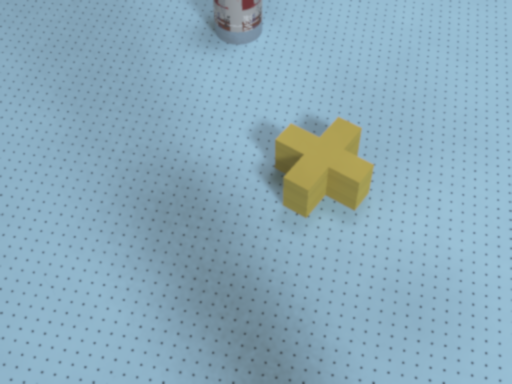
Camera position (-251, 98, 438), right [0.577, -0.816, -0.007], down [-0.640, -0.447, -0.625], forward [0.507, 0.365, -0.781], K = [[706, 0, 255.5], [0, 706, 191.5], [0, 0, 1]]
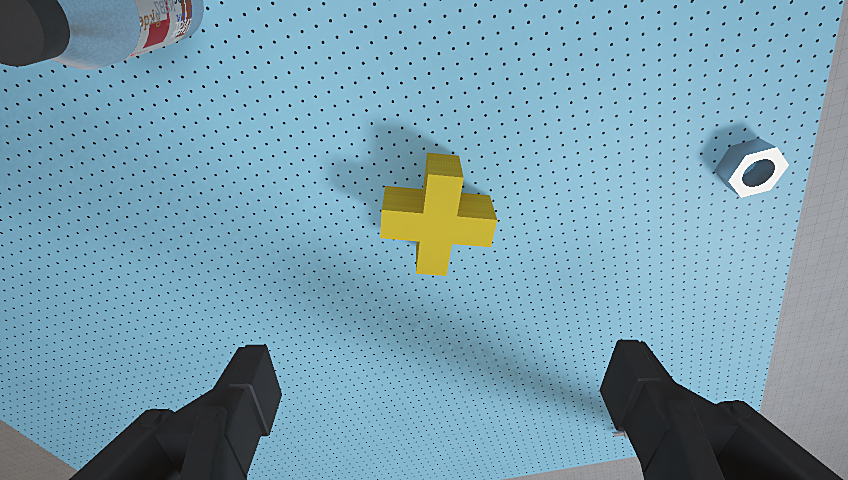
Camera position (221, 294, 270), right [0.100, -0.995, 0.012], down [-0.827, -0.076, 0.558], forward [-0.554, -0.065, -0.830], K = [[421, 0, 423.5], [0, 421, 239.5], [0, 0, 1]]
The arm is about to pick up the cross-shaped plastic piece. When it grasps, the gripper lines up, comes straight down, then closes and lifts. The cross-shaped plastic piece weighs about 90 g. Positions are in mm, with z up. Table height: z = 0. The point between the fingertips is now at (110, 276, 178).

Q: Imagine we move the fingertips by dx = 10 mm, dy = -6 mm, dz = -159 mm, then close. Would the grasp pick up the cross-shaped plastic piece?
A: Yes

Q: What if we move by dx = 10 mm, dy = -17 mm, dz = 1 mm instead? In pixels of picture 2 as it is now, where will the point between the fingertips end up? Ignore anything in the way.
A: (499, 353)

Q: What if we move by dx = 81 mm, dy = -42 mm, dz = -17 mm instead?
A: (634, 124)
